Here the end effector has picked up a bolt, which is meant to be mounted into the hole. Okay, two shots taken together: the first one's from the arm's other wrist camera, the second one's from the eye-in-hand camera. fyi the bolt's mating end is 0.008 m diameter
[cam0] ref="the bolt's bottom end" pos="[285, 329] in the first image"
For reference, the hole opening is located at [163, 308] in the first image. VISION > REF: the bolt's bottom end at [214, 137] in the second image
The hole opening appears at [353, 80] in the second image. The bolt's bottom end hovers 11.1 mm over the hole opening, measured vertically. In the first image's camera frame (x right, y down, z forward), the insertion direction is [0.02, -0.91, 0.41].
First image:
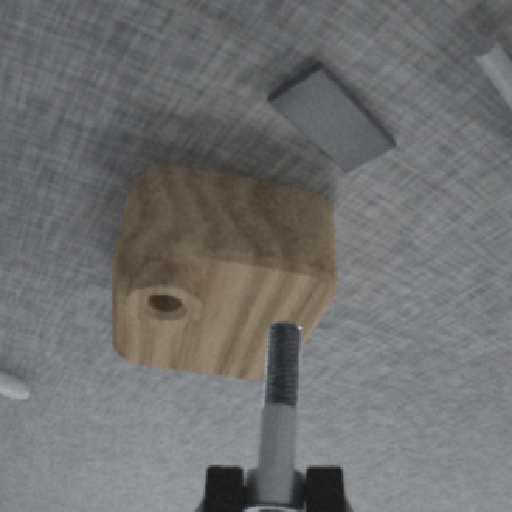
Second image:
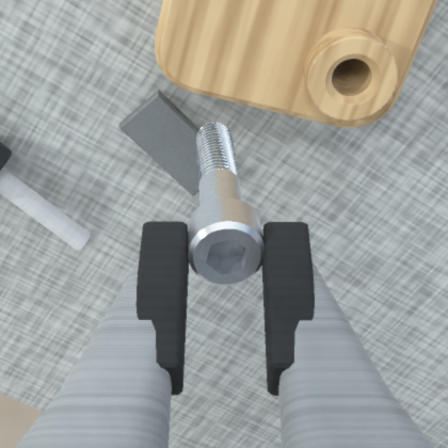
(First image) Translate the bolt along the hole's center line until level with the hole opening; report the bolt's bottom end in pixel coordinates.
[286, 289]

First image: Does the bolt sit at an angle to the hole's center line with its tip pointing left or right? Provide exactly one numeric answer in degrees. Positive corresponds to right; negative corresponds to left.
2

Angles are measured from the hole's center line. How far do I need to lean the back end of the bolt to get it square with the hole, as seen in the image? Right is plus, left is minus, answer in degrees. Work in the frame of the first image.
2°

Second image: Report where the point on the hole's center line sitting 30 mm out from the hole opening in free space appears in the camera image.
[384, 139]

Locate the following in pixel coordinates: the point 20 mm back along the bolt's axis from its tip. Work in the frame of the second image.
[219, 184]

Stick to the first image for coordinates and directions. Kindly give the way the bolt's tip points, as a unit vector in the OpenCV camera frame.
[0.07, -0.91, 0.41]

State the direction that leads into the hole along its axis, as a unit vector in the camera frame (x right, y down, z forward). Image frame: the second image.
[-0.02, -0.43, 0.90]

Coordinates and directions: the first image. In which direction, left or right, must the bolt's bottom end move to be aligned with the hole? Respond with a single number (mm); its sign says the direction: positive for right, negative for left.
-30

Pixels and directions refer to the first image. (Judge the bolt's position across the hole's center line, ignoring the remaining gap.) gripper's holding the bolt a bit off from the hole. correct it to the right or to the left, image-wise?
to the left

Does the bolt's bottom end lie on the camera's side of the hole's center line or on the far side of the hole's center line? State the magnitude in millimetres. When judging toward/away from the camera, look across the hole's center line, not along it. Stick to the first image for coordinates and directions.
13 mm to the camera's side

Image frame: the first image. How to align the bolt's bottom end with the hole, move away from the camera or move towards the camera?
away

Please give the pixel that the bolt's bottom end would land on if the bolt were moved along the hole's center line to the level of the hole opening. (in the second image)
[214, 116]

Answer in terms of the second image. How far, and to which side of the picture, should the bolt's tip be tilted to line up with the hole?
2° to the right

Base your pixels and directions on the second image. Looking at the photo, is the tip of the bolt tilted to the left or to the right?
To the left.
